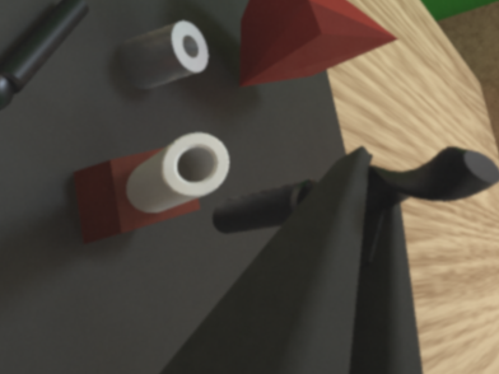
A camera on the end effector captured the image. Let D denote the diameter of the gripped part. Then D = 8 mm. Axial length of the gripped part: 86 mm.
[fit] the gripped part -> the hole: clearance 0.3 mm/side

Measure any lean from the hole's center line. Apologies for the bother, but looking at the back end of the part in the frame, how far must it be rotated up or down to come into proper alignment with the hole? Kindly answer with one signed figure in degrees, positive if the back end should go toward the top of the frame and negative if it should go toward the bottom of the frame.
+2.4°

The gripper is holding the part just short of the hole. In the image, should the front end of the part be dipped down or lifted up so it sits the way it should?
down

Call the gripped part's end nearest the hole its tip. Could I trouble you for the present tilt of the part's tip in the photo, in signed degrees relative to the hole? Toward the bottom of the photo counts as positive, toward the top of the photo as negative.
-2.4°

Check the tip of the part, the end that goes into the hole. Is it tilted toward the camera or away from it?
Toward the camera

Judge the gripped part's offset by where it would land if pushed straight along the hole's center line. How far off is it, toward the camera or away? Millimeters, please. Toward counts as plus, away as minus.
-2 mm

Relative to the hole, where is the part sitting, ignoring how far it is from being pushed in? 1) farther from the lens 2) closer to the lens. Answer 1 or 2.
1

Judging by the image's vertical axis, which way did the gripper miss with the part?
Down

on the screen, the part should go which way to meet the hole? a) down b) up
b

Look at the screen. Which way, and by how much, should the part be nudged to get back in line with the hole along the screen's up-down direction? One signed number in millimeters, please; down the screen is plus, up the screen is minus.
-14 mm
